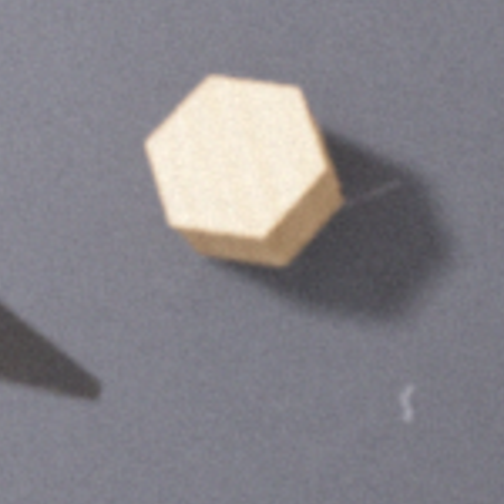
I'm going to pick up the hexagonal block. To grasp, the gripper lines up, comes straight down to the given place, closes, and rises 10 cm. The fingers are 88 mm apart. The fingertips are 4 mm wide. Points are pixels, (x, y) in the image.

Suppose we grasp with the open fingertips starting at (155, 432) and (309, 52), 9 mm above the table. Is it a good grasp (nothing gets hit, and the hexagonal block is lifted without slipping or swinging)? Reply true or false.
true
